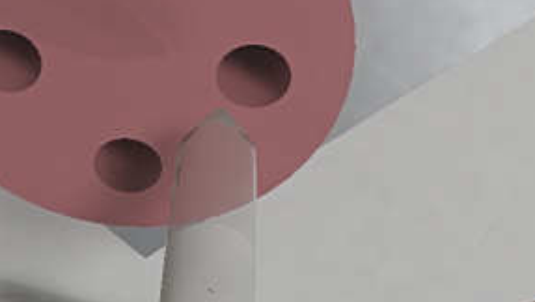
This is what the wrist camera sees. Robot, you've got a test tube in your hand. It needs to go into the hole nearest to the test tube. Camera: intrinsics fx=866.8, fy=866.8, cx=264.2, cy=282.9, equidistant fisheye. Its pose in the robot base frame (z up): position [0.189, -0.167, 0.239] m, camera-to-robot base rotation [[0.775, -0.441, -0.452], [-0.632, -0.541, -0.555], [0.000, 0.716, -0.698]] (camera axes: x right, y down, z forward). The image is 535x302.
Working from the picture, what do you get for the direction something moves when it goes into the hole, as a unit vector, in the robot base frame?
[0.00, 0.00, -1.00]
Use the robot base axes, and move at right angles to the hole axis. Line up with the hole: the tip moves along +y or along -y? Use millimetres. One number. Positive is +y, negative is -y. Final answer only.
-4.7
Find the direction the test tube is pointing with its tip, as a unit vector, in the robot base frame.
[0.00, 0.00, -1.00]
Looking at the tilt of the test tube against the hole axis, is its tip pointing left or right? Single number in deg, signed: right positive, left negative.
0.0
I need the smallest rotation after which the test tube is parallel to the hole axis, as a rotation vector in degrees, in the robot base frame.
[0, 0, 0]
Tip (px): x=219, y=115
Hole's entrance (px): x=253, y=76
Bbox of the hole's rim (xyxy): [216, 44, 291, 107]
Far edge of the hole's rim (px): x=251, y=107
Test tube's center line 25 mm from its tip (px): x=214, y=189
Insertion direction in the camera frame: [0.00, -0.72, 0.70]
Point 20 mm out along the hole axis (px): x=252, y=126
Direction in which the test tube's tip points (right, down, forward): [0.00, -0.72, 0.70]
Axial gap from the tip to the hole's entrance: 16.3 mm
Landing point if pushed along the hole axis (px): x=222, y=76
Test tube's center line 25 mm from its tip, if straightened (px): x=214, y=189
